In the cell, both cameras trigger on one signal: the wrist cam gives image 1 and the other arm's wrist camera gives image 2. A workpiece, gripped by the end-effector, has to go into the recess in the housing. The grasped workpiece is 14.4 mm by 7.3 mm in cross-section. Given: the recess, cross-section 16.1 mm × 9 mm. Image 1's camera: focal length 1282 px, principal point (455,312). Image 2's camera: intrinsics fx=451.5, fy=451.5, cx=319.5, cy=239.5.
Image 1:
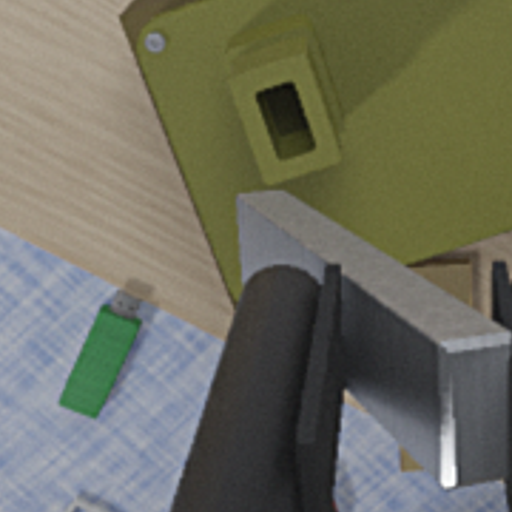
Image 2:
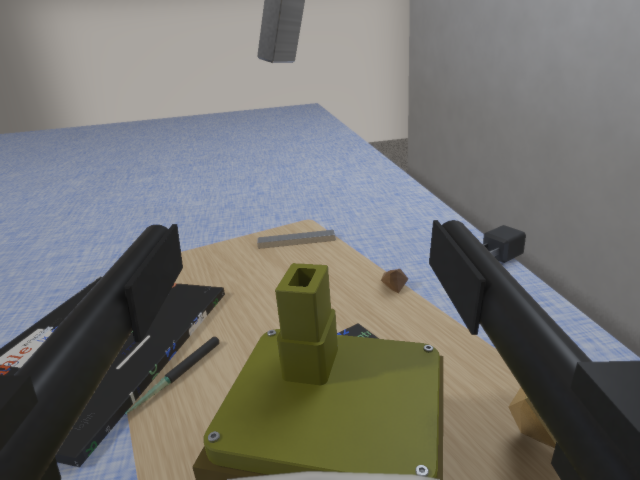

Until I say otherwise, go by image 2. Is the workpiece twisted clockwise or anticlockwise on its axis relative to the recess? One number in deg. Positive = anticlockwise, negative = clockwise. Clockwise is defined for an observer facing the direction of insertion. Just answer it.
-16

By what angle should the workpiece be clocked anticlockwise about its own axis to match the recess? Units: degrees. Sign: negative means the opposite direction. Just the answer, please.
16

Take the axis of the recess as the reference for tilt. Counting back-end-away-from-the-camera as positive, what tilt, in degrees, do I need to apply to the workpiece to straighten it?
5 degrees

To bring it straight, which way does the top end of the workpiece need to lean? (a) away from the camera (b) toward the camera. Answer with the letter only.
a

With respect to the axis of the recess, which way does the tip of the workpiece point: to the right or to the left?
left

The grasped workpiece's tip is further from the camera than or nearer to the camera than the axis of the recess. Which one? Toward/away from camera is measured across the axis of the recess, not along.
further

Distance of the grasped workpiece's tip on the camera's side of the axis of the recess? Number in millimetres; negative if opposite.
-3.3

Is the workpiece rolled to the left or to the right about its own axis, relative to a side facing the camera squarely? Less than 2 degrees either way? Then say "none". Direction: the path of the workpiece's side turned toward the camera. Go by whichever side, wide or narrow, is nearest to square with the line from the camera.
left
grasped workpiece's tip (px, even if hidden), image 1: (262,238)
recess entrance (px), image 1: (286,121)
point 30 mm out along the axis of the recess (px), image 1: (286,154)
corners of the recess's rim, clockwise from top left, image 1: (253,92), (293,79), (318,149), (278,162)
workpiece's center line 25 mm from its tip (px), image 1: (308,275)
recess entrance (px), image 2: (302,276)
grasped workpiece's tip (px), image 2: (276,61)
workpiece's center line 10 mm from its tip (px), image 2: (280,31)
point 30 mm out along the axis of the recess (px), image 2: (296,214)
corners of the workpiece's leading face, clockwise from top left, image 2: (258,59), (279,59), (292,63), (272,63)
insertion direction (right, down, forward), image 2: [0.07, 0.90, 0.42]
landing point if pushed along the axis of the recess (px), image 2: (298,273)
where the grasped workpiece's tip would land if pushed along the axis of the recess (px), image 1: (269,114)

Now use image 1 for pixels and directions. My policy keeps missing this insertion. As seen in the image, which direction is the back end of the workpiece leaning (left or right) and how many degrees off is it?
Right, 15 degrees

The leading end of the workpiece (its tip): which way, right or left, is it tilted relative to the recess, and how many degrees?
Left, 15°
